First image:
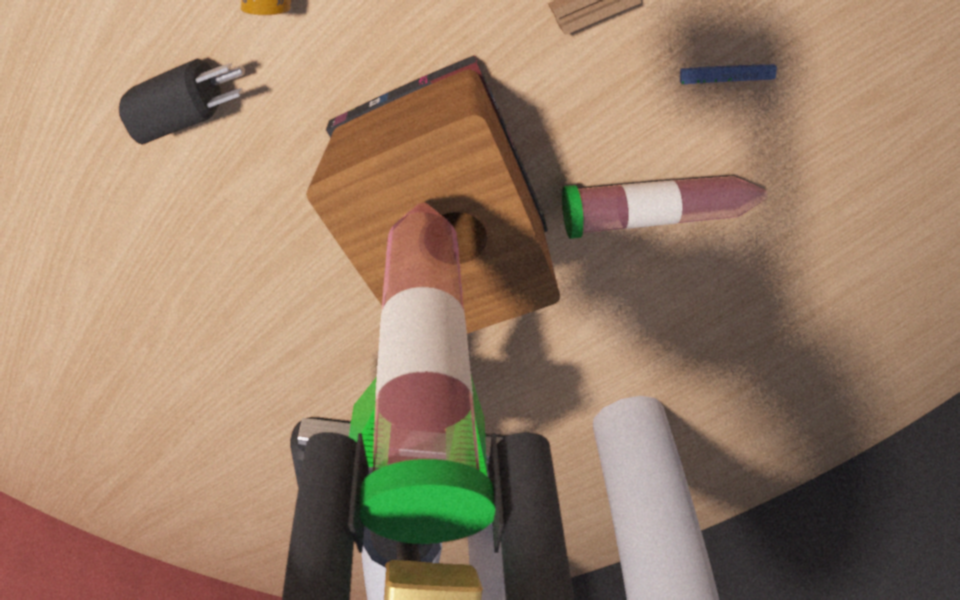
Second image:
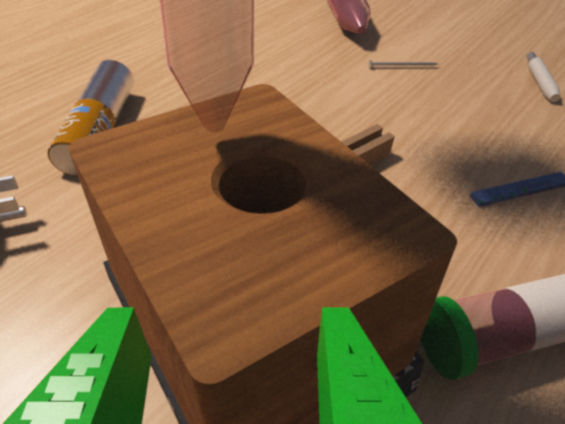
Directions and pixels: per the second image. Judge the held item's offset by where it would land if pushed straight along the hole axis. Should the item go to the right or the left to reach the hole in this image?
The right

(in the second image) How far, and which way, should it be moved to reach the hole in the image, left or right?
12.9 mm right

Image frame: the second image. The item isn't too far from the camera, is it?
Yes, it is.

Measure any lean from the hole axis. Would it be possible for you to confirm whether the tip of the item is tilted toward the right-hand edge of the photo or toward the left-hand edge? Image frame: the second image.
It is tilted toward the left-hand edge.

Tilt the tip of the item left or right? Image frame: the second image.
Right

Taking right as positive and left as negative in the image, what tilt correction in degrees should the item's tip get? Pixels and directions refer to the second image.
2°
